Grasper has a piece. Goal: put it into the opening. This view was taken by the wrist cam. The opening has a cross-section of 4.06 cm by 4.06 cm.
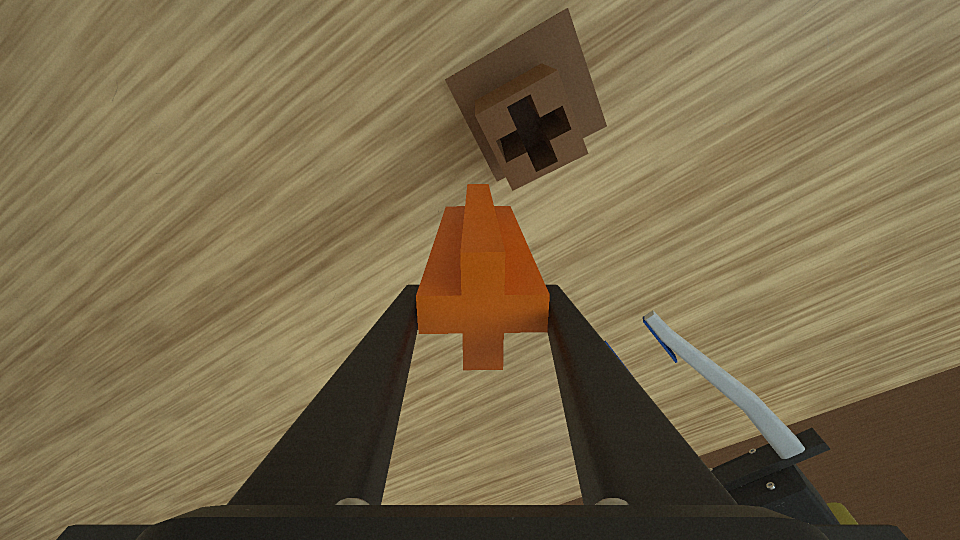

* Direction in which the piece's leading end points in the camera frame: [-0.02, -0.35, 0.94]
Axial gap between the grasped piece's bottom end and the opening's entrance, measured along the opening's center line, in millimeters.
Hard to tell when looking along the axis: roughly 1 to 26 mm. A side view would settle it.
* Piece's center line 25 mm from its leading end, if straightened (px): (478, 234)
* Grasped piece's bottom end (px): (478, 216)
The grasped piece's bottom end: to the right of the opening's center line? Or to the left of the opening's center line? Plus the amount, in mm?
42 mm left
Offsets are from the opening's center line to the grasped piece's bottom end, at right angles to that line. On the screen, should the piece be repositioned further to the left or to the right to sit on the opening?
It should be repositioned further to the right.
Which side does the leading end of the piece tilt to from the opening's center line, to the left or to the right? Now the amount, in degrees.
2.6° left
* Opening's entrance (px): (533, 135)
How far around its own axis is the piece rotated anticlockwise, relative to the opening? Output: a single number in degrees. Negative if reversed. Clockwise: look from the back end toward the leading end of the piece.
-27.2
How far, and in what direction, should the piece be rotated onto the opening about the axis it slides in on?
27.2 degrees counterclockwise
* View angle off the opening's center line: 14.6°
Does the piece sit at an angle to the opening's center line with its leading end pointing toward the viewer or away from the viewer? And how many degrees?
10.2° away
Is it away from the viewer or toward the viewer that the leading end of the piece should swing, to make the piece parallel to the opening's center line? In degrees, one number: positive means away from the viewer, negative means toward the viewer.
-10.2
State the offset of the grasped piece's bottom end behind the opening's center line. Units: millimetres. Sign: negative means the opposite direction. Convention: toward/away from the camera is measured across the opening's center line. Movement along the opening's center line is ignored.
38
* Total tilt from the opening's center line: 10.5°
